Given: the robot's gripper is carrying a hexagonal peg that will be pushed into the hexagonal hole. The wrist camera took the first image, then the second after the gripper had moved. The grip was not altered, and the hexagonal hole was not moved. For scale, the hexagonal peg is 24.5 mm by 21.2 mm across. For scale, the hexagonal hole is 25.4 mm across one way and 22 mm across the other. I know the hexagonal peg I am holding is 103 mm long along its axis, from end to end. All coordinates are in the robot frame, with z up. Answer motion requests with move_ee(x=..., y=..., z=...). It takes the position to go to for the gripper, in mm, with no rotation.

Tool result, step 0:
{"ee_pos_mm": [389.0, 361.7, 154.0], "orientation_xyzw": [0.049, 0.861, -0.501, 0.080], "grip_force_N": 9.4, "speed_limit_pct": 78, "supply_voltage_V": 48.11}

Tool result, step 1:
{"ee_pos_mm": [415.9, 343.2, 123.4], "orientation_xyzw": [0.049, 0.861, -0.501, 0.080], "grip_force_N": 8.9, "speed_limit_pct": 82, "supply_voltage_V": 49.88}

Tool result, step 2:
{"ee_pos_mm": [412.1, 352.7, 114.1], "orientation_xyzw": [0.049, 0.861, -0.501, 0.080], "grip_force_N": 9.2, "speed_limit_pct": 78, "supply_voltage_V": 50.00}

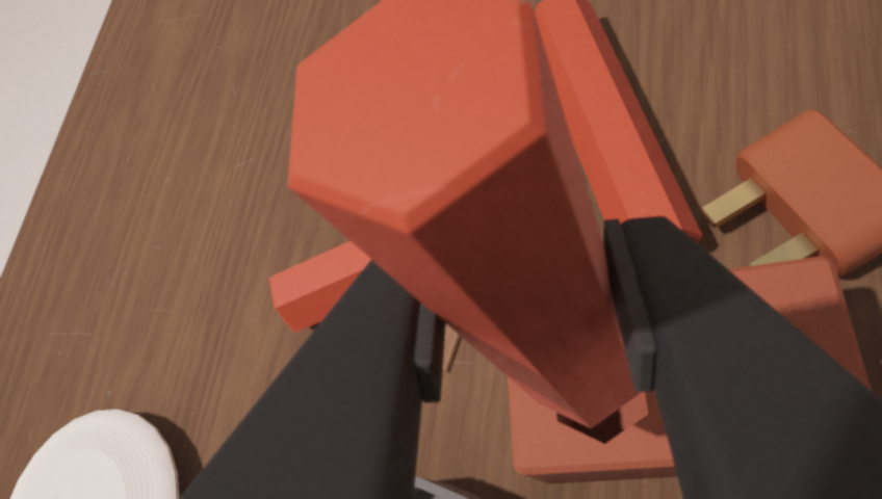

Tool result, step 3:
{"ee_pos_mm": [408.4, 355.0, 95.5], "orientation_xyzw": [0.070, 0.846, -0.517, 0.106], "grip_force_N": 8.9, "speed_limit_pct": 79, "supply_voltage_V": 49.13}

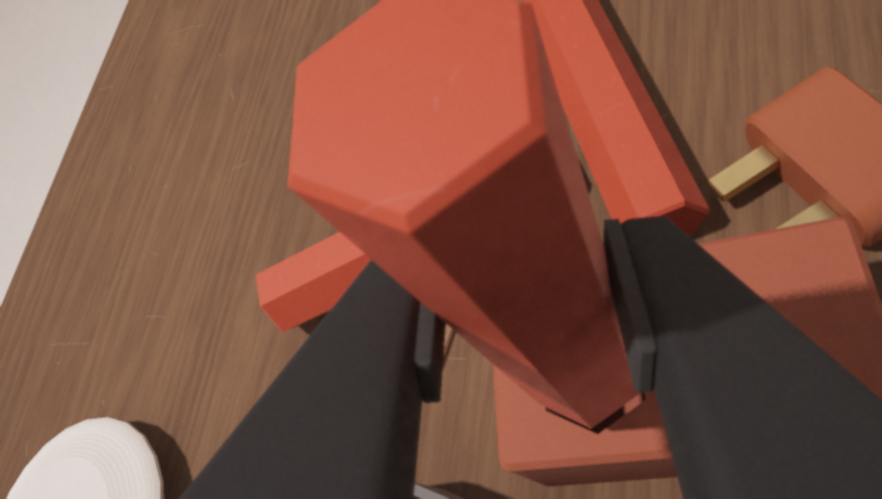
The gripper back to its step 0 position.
move_ee(x=389.0, y=361.7, z=154.0)
